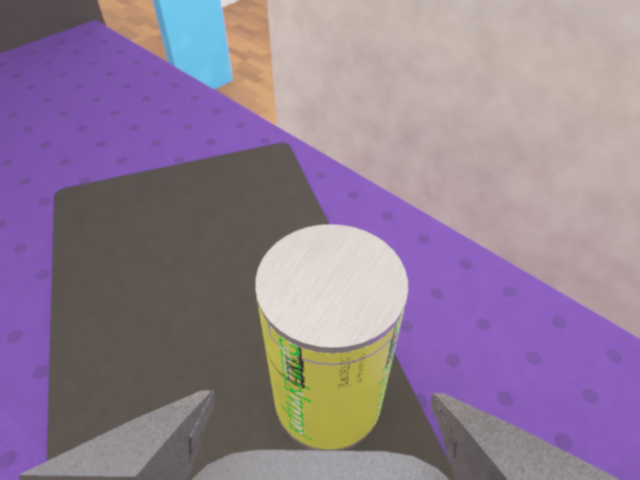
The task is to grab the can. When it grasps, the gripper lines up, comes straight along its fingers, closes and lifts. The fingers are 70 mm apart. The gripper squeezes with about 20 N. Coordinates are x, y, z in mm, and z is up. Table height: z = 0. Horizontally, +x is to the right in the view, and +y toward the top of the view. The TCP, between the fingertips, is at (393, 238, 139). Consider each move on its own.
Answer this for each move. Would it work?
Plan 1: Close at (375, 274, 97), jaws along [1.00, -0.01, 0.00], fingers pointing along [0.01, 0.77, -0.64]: No
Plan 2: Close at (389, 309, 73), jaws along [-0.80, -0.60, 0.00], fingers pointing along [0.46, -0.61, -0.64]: Yes
